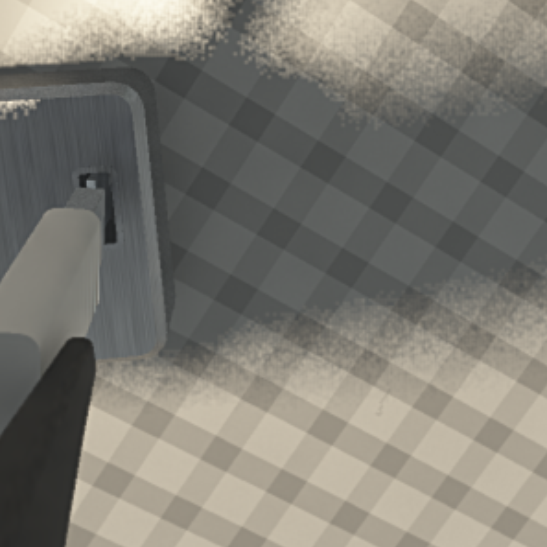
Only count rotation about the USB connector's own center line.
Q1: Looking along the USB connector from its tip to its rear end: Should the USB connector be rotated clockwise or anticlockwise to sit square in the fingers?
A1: Clockwise

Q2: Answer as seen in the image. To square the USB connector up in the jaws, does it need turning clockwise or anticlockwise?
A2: Anticlockwise

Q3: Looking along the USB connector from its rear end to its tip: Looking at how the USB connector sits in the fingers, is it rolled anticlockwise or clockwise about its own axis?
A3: Clockwise
